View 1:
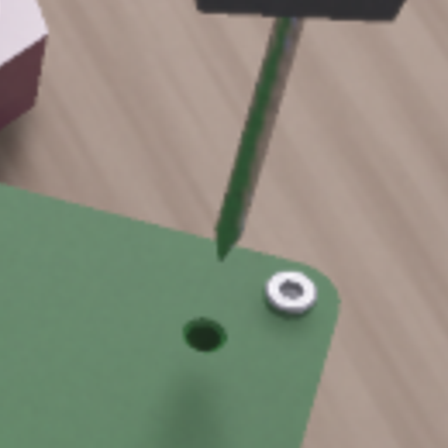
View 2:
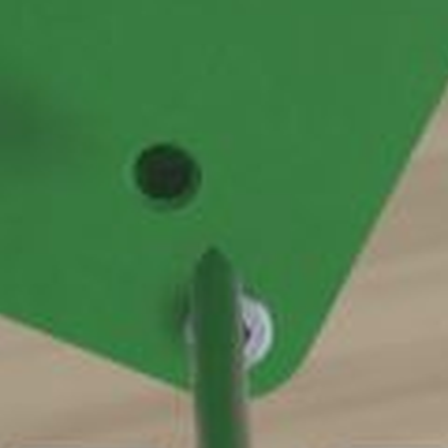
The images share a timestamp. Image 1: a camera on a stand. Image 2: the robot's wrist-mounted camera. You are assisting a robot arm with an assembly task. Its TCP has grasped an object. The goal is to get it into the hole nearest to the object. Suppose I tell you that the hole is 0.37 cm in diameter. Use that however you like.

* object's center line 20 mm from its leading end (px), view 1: (258, 127)
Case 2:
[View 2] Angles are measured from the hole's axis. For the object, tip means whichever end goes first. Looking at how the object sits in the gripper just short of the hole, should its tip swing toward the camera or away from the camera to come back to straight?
Its tip should swing 2° away from the camera.
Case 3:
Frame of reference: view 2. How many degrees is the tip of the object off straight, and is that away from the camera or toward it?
2°, toward the camera
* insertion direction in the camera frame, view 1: [0.02, 0.58, 0.81]
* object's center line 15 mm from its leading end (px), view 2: (219, 370)
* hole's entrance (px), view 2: (162, 175)
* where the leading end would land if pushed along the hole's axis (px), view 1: (207, 311)
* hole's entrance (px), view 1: (204, 335)
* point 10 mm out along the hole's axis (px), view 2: (157, 242)
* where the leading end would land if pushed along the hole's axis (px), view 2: (214, 190)
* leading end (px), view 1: (220, 259)
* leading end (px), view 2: (212, 248)
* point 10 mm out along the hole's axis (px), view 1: (219, 276)
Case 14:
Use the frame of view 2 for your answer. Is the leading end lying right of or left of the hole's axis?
right
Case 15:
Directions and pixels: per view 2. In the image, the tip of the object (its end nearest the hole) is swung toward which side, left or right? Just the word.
left
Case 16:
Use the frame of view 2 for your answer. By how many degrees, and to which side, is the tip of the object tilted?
2° to the left
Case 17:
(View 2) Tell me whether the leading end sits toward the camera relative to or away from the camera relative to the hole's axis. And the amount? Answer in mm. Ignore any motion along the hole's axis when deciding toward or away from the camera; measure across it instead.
0.8 mm away
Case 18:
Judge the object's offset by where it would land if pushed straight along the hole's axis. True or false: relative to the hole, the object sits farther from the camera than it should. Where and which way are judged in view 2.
True
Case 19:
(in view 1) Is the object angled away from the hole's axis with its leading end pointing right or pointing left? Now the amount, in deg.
1° left
